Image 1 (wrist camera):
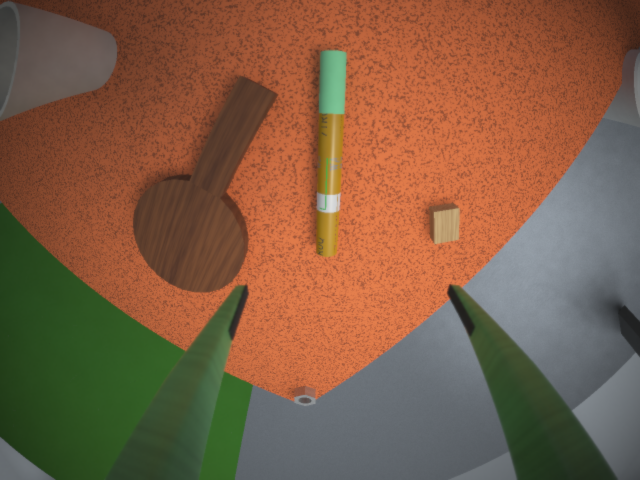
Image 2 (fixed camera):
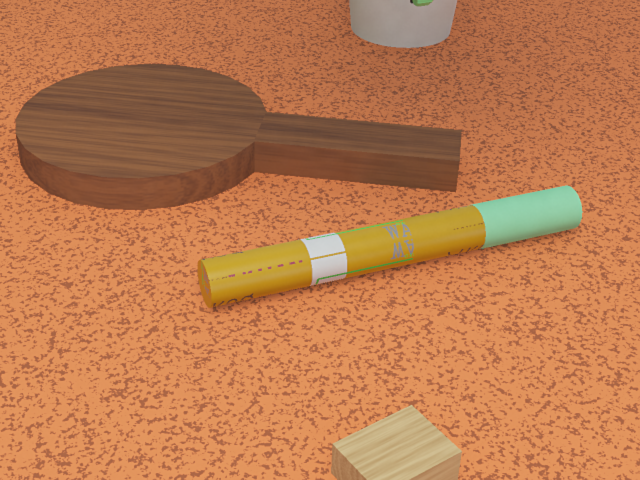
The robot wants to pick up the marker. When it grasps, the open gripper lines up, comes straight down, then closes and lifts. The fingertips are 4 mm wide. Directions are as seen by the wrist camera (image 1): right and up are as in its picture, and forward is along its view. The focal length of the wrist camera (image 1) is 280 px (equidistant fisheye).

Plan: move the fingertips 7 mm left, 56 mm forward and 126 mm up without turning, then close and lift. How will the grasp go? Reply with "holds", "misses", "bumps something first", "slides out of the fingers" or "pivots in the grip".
holds
